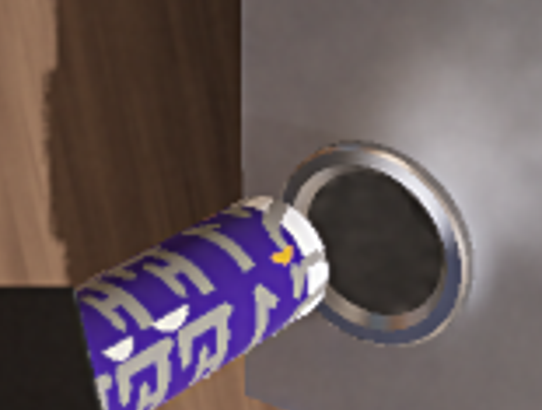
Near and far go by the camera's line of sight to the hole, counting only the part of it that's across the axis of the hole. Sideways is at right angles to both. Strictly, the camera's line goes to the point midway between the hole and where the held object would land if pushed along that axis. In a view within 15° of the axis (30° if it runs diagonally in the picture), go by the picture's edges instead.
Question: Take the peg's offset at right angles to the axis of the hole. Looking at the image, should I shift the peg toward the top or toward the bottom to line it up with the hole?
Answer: Shift it toward the bottom of the image.

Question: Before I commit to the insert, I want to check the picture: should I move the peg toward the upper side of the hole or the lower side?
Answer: Move it toward the lower side in the picture.

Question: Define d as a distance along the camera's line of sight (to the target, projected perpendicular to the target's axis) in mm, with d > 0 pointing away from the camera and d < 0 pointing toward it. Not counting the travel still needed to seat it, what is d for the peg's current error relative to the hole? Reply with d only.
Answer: 5.5

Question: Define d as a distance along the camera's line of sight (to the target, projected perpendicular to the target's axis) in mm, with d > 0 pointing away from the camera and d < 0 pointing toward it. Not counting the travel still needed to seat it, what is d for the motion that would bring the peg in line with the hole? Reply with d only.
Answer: -5.5

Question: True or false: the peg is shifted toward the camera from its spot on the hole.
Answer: False
